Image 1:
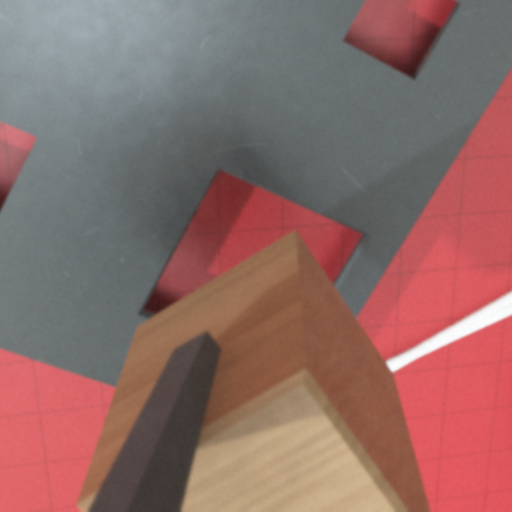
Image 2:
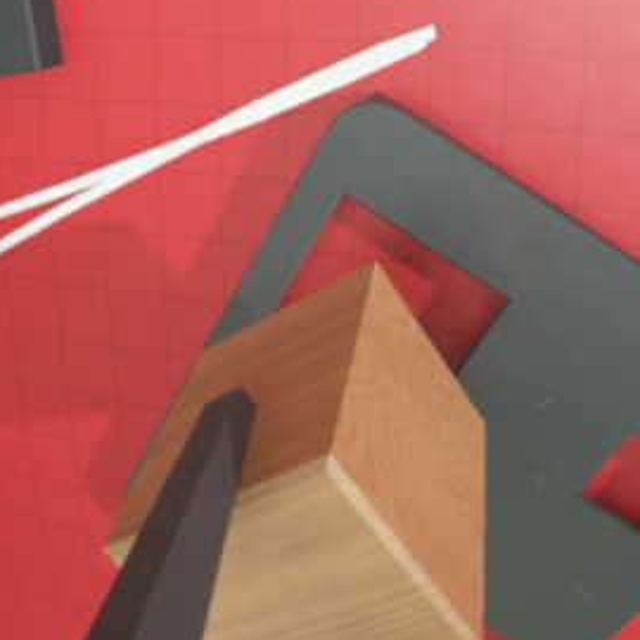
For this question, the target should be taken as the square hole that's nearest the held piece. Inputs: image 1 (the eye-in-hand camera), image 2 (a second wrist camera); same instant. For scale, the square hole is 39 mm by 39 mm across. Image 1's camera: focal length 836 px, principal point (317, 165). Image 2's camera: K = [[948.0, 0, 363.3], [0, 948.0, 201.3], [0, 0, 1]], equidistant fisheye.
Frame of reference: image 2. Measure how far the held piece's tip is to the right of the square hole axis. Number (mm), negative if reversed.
2
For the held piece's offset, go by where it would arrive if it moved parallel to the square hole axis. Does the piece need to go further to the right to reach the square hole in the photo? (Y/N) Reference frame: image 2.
N
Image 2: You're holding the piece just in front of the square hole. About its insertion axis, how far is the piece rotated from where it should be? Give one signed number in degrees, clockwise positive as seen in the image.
+29°
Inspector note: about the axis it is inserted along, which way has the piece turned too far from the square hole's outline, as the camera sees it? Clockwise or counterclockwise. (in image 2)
clockwise
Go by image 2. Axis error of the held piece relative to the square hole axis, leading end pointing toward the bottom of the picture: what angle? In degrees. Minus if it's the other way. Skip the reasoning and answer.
-6
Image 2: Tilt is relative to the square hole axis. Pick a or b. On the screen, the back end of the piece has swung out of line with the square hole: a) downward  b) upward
a
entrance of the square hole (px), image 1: (255, 274)
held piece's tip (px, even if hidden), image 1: (267, 346)
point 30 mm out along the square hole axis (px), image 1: (275, 344)
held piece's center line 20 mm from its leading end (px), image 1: (266, 400)
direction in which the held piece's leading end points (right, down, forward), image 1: [-0.05, -0.27, 0.96]
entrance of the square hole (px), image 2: (376, 321)
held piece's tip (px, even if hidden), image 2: (343, 385)
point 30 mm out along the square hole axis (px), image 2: (335, 384)
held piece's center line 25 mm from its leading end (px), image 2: (323, 469)
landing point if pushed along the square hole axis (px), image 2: (384, 321)
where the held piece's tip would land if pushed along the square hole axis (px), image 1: (248, 275)
